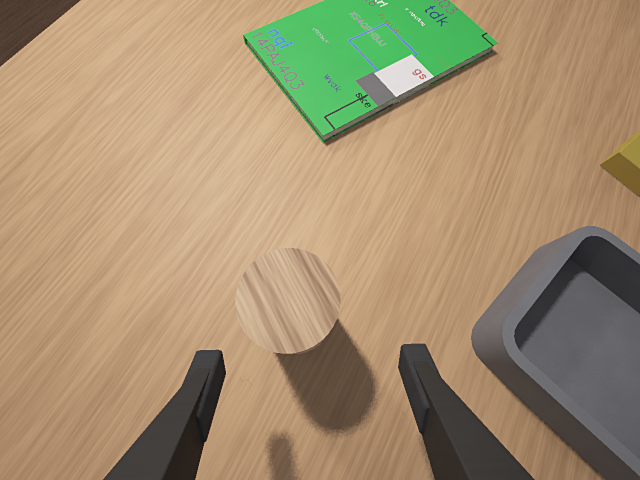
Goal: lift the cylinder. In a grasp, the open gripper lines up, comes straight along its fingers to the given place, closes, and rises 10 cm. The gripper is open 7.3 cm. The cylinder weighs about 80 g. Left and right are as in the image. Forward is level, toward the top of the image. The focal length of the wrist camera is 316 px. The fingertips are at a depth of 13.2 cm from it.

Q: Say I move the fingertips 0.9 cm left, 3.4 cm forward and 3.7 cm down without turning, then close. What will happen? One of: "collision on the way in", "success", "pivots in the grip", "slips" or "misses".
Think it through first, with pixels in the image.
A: Open fingertips: [231, 295] and [361, 291]
Their height above the table: 4.0 cm
Way in: clear.
The fingers overlap it by 5.1 cm from their tips.
Width at the pads: 4.5 cm
Once gripped, the pads press on it head-on.
Weight: about 80 g
Center of mass: [293, 310]
The pads can hold that.
Answer: success

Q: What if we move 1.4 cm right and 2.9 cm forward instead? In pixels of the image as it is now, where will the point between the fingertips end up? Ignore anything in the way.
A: [345, 289]

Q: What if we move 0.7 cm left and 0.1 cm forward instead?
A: [296, 357]

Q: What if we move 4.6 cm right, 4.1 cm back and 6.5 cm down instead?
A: [391, 433]

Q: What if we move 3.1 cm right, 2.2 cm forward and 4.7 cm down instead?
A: [365, 317]

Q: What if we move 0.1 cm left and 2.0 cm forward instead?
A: [310, 311]

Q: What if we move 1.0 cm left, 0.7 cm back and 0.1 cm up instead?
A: [288, 377]

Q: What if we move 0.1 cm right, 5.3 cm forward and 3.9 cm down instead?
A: [315, 263]

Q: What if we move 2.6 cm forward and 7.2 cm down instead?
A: [312, 316]
